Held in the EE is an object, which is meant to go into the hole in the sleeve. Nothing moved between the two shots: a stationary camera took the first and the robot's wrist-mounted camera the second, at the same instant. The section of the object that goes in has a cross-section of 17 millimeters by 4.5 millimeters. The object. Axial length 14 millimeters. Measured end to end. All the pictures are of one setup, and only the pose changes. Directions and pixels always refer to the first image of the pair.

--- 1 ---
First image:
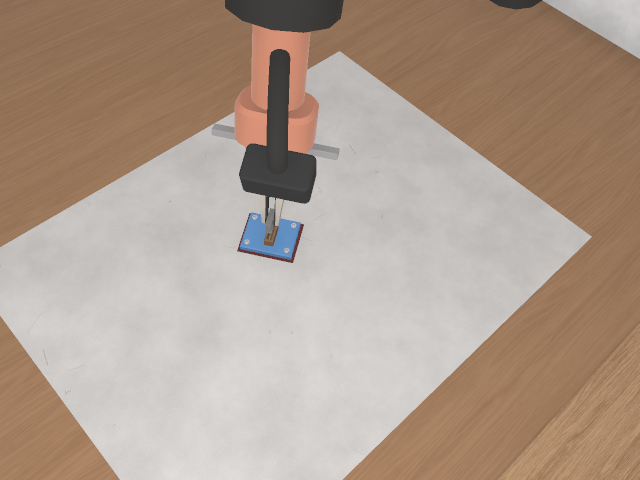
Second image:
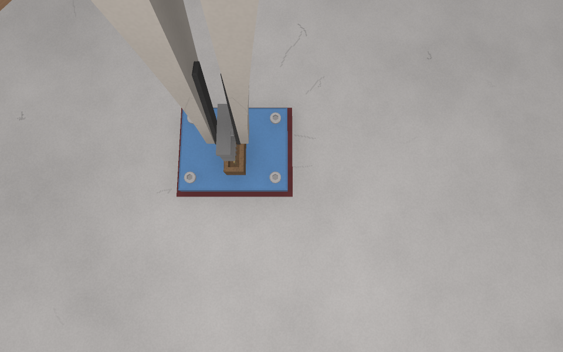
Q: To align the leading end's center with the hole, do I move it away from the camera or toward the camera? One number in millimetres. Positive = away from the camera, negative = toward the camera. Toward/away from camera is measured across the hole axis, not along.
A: 0
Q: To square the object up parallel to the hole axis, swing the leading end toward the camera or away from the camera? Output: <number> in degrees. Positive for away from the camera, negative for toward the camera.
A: 0
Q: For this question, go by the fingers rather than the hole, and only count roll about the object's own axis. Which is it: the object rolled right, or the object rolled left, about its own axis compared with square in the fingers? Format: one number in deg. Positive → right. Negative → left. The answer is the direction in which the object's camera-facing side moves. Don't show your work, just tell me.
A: 0
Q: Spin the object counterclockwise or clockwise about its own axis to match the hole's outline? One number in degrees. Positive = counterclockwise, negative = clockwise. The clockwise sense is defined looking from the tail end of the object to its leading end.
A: 0
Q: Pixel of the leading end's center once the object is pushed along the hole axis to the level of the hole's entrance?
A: (271, 231)
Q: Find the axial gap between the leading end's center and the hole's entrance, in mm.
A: 11

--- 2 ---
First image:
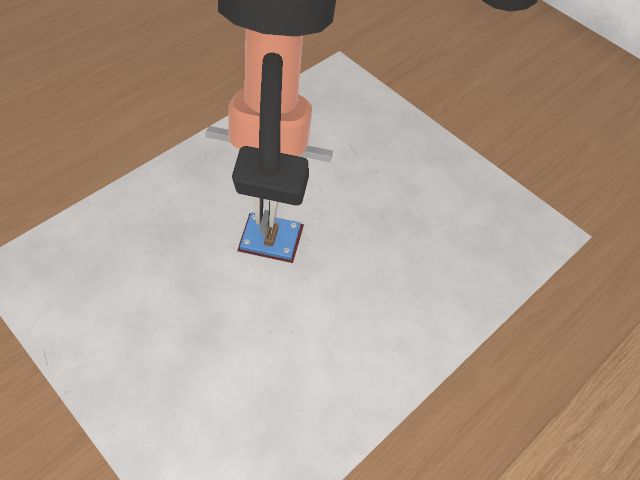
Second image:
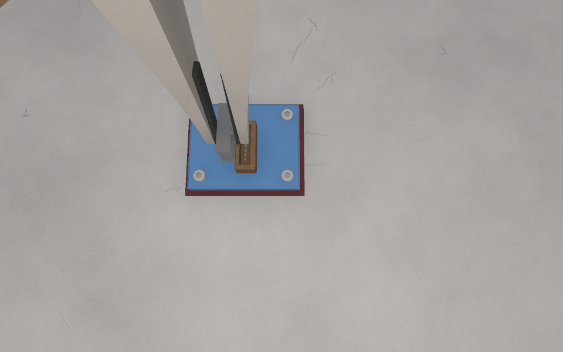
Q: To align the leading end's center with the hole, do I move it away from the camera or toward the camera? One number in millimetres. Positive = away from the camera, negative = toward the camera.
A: -1
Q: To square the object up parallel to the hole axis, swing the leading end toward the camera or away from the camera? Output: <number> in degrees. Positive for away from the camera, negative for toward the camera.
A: 5
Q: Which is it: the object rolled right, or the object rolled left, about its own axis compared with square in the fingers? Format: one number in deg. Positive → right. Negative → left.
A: 0
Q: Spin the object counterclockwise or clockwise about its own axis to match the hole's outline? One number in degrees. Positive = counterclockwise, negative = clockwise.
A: 0
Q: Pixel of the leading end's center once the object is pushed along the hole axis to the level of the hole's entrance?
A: (265, 231)
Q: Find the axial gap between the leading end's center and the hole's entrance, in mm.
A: 6
